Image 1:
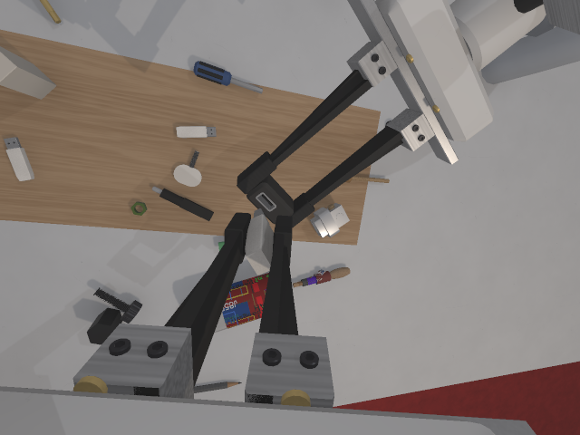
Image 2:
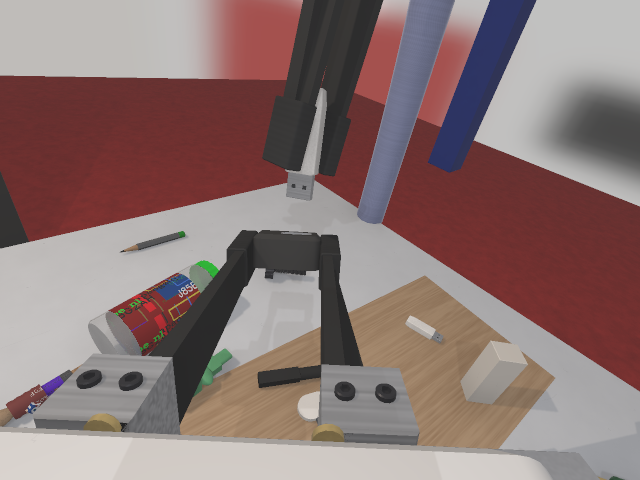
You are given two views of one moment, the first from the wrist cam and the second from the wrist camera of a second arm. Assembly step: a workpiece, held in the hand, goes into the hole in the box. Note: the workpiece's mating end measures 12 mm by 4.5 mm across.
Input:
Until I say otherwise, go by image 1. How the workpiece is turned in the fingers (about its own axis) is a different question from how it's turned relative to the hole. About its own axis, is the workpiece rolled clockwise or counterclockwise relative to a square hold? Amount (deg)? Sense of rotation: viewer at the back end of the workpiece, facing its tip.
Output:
counterclockwise, 29°
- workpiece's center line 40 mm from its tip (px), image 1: (260, 252)

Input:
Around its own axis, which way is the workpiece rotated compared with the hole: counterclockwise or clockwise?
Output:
clockwise

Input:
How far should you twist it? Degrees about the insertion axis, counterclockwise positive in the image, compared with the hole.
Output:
+14
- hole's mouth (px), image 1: (266, 202)
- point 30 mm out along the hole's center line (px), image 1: (262, 229)

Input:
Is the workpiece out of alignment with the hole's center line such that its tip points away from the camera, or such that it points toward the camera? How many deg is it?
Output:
away, 9°

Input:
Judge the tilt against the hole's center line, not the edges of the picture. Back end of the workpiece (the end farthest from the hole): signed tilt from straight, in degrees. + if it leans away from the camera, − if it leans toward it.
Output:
-9°
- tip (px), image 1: (261, 217)
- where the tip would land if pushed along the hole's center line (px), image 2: (297, 233)
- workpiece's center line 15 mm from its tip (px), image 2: (302, 166)
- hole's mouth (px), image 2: (296, 233)
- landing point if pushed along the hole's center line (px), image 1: (264, 202)
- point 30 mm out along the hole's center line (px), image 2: (299, 170)

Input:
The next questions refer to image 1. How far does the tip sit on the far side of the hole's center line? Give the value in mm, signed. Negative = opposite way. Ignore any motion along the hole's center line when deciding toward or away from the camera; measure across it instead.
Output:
0.8

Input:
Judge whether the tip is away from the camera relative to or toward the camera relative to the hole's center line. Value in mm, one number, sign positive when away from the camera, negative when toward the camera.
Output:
0.8
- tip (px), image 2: (299, 198)

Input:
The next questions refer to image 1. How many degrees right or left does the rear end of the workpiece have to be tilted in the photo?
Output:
3° left.
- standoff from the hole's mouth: 17.0 mm

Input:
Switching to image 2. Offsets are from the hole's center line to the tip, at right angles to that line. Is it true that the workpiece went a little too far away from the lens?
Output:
Yes

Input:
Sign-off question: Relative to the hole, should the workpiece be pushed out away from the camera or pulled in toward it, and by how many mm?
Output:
In toward the camera, 1.4 mm
